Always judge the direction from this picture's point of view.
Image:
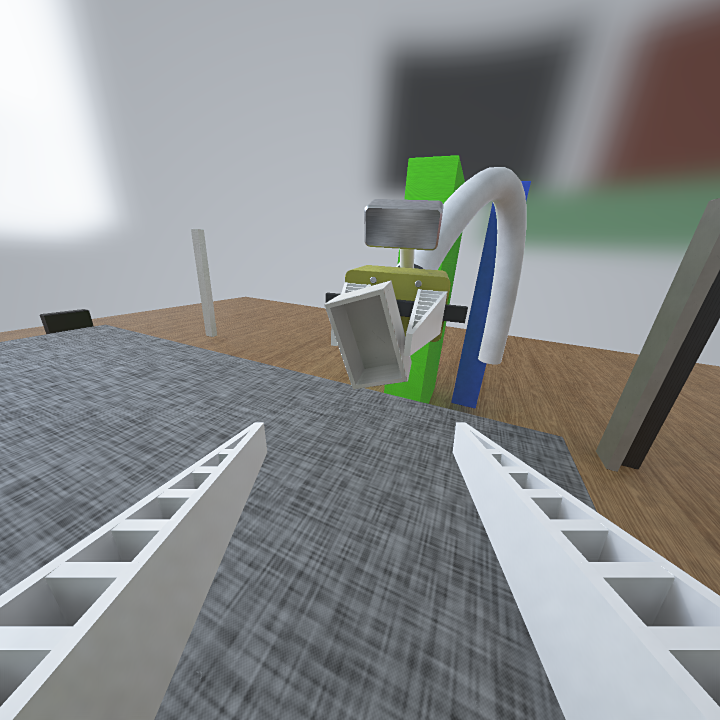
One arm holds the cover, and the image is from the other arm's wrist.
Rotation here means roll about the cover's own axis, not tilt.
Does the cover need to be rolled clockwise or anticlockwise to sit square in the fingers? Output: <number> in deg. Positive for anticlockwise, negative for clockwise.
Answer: -20
